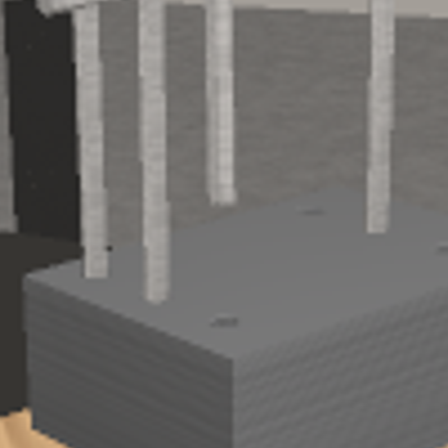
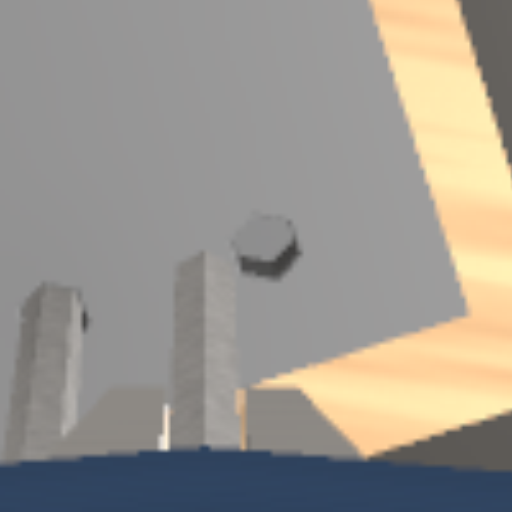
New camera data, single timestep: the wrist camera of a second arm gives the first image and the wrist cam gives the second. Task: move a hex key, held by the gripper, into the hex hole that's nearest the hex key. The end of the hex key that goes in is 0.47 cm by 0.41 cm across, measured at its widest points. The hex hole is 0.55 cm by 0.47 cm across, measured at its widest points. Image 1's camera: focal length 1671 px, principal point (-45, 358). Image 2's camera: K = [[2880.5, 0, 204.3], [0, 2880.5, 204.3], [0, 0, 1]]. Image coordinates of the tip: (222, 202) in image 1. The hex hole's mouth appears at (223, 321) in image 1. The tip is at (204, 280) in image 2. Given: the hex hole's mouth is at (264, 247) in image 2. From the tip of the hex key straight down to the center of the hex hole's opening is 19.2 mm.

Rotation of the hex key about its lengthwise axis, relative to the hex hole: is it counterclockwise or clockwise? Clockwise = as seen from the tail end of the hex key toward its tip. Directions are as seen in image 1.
Clockwise

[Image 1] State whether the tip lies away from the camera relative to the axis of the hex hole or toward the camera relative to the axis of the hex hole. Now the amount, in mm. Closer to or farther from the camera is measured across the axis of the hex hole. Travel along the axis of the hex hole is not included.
5.7 mm away

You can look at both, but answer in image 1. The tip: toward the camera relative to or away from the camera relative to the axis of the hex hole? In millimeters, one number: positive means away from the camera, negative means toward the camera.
5.7

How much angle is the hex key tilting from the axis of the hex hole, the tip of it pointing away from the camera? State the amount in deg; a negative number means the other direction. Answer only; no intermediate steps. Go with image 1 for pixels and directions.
-1.2

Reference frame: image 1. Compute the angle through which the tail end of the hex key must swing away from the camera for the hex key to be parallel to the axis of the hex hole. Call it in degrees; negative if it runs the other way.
-1.2

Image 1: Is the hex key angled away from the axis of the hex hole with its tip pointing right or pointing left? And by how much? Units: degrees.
0.7° right

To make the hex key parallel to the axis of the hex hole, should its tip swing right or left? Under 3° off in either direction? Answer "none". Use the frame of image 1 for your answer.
none
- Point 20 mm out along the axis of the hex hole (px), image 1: (222, 208)
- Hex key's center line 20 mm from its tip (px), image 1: (220, 85)
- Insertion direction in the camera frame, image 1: [0.07, 0.93, 0.37]
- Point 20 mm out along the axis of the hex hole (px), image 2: (277, 315)
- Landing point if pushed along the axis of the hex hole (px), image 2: (198, 218)
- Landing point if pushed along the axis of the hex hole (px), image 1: (223, 310)

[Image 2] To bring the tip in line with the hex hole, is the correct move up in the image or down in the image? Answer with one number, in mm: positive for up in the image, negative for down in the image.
-2.4

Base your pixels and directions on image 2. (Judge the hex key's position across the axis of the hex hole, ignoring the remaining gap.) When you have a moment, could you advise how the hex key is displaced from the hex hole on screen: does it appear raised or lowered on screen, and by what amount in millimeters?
Raised, 2.4 mm
